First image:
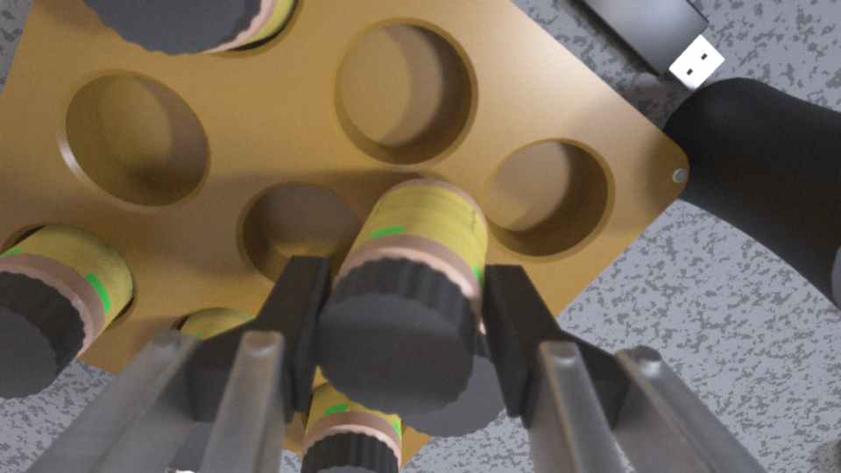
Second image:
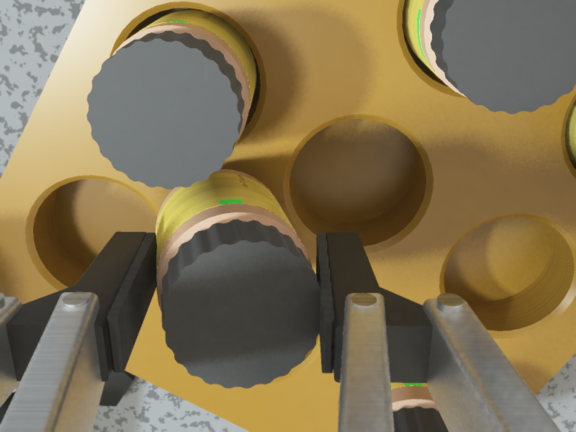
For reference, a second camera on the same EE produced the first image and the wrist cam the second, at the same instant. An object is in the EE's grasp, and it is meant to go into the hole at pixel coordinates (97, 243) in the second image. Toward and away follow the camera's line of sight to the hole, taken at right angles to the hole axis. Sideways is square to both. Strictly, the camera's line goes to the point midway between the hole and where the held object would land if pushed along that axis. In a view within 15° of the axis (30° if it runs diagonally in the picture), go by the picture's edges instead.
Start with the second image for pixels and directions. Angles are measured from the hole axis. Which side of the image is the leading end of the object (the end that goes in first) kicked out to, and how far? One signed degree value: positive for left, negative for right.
9°
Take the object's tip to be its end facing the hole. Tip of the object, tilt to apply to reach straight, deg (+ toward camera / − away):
9°
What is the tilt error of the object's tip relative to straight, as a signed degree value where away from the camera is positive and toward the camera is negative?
+9°
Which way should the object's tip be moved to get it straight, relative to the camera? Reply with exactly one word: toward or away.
toward
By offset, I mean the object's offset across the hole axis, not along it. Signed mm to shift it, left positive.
27.9 mm
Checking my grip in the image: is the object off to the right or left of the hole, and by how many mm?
Right, 27.9 mm
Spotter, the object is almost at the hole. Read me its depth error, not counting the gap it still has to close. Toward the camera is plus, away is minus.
+21.7 mm
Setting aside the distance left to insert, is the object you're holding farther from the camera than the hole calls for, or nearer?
Nearer
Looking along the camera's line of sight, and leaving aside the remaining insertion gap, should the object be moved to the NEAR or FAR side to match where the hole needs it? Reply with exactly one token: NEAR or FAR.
FAR
